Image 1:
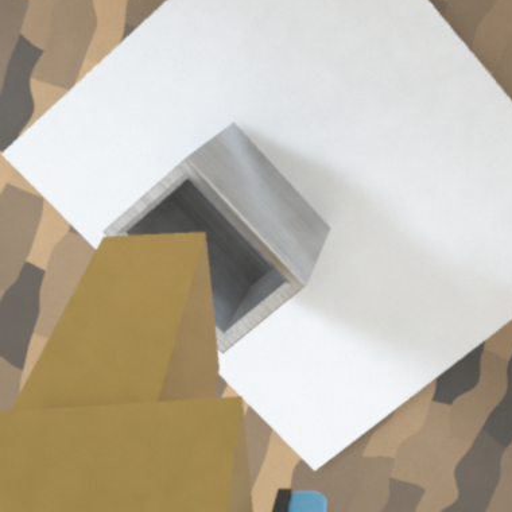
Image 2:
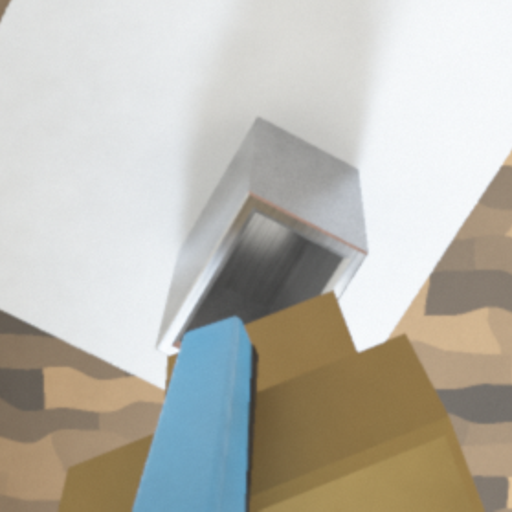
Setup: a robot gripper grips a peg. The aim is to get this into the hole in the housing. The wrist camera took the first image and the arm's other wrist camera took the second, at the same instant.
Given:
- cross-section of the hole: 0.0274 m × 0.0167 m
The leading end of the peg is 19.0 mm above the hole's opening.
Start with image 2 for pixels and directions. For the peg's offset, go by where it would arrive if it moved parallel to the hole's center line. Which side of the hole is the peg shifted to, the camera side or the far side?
The far side, 1 mm.

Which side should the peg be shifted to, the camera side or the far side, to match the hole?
The camera side, 1 mm.

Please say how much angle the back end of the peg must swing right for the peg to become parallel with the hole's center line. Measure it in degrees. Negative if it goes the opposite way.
-5

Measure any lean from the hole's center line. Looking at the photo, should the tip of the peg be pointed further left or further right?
It should be pointed further right.

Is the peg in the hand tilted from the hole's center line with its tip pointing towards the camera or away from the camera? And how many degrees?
Away, 10°

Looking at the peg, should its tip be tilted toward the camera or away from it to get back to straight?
toward

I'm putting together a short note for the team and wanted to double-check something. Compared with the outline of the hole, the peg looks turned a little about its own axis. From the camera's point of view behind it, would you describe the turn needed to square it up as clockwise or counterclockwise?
Counterclockwise
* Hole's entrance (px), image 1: [204, 259]
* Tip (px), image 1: [163, 305]
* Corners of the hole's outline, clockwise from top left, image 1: [123, 234], [186, 179], [284, 283], [222, 335]
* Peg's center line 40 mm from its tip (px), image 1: [110, 469]
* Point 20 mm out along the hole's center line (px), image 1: [172, 298]
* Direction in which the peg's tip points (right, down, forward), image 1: [-0.12, -0.38, 0.92]
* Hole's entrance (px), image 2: [260, 302]
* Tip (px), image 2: [270, 370]
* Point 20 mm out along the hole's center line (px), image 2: [255, 367]
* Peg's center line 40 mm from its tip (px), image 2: [291, 500]
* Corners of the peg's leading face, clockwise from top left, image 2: [167, 355], [333, 289], [370, 385], [206, 451]
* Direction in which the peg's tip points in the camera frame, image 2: [-0.09, -0.11, 0.99]
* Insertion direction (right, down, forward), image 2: [0.01, -0.28, 0.96]
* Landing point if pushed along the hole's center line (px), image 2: [273, 309]
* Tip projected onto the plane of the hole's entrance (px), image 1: [195, 267]

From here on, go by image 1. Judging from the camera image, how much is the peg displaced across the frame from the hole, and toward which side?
2 mm toward the left

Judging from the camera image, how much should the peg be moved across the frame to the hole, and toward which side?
2 mm toward the right
